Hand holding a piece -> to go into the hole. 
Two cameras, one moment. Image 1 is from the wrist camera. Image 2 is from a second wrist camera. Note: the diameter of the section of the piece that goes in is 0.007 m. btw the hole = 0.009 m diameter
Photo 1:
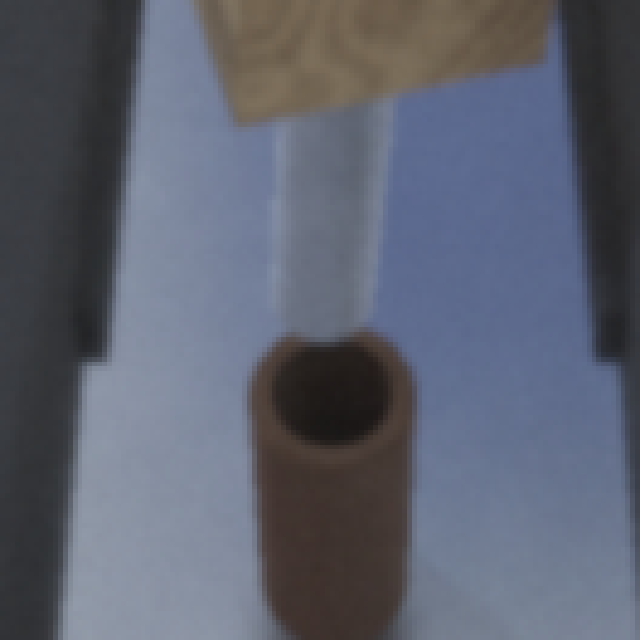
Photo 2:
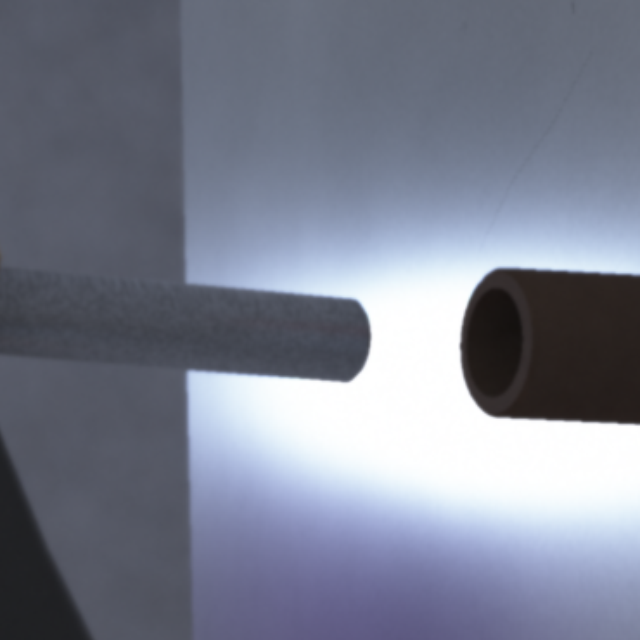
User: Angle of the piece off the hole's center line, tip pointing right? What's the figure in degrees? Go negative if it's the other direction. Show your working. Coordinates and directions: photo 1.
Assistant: Tip at [322, 302]
20 mm back along its center line: [335, 115]
If it were straight, that would be at [318, 114]
The difference has a component of 16.6 px right
At about 16.2 px/mm, that's 16.6 / 16.2 = 1.0 mm
Its tail end leans asin(1.0 / 20) = 3° that way, so its tip points left
Answer: -3

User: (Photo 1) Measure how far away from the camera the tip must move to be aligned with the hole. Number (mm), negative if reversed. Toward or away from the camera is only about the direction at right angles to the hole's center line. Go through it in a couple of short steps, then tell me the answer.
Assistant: Photo 1: tip at [322, 302], hole at [332, 391]
Photo 2: tip at [355, 341], hole at [493, 342]
Let g be the gap along the axis, d the offset away from photo 1's camera, and s the offset to the right in photo 1
s ≈ -0.6 mm
In photo 1 it looks 5.9 mm out along the axis: 0.53 g + 0.85 d = 5.9
In photo 2 it looks 10.1 mm out along the axis: 0.89 g + 0.34 d - 0.32 s = 10.1
Solving: g = 11.1 mm, d = 0.0 mm
Answer: 0.0

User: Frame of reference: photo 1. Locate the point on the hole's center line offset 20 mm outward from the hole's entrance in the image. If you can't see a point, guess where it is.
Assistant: [330, 224]

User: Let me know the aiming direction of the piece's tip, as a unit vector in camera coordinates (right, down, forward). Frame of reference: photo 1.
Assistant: [-0.05, 0.72, 0.69]

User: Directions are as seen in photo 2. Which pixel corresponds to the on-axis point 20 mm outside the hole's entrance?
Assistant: [251, 330]

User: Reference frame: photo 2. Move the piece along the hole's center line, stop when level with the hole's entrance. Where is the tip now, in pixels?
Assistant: [490, 348]

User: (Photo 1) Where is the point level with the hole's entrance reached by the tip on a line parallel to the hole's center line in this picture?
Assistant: [323, 391]
